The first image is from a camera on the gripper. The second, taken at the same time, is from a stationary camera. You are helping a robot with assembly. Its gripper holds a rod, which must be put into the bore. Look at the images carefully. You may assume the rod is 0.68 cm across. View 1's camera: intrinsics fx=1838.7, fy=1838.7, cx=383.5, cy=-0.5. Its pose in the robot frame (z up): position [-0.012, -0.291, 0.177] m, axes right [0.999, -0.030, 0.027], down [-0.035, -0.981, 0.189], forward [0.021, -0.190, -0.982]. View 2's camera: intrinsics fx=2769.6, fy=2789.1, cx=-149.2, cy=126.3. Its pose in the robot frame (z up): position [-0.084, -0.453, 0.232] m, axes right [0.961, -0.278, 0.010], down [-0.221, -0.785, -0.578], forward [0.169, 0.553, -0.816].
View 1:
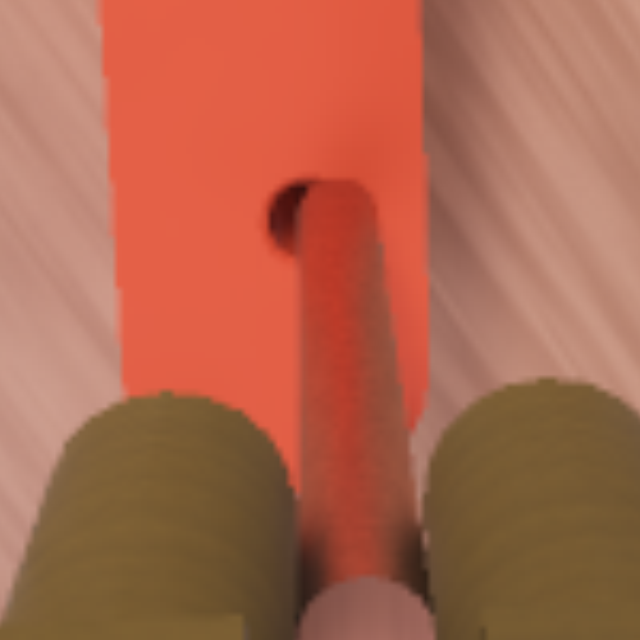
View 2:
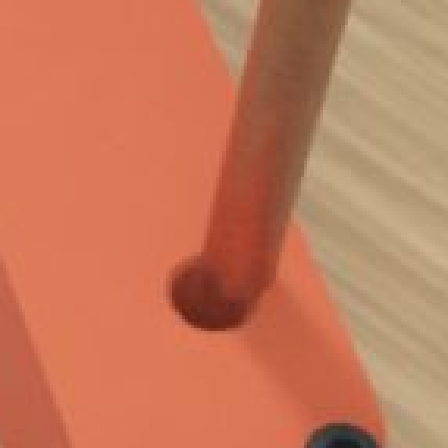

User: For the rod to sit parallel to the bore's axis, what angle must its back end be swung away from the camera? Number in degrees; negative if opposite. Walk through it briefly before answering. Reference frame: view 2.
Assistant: If it were straight, the rod would be seen about 33° from end-on
It's seen about 34° from end-on
Its back end leans 34 - 33 = 1° farther from the camera, so its leading end points closer to the camera
So: -1

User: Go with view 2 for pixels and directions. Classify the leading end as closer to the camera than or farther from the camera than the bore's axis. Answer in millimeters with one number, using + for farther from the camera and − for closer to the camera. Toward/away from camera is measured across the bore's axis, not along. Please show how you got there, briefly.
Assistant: View 2: leading end at x=237, y=266, bore at x=212, y=293
View 1: leading end at x=338, y=216, bore at x=308, y=223
Let g be the gap along the axis, d the offset away from view 2's camera, and s the offset to the right in view 2
s ≈ 1.6 mm
In view 2 it looks 2.7 mm out along the axis: 0.54 g + 0.84 d - 0.01 s = 2.7
In view 1 it looks -0.6 mm out along the axis: 0.31 g - 0.85 d + 0.43 s = -0.6
Solving: g = 1.7 mm, d = 2.1 mm
So: +2.1

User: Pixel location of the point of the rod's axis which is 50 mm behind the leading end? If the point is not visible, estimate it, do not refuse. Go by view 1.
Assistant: x=355, y=481

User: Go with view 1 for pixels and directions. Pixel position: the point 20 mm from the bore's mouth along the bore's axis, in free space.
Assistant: x=305, y=306

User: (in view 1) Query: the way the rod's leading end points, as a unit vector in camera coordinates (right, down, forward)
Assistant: [-0.04, -0.19, 0.98]

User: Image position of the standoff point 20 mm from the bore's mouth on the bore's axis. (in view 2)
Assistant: x=240, y=162

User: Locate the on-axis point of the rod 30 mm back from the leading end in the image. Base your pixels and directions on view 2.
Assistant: x=291, y=58

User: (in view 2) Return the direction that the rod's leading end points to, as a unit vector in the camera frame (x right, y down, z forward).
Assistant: [-0.03, 0.58, 0.81]

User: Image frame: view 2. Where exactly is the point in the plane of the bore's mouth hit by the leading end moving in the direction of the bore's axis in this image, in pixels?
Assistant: x=234, y=277

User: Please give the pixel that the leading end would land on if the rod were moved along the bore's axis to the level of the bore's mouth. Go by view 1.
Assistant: x=338, y=210
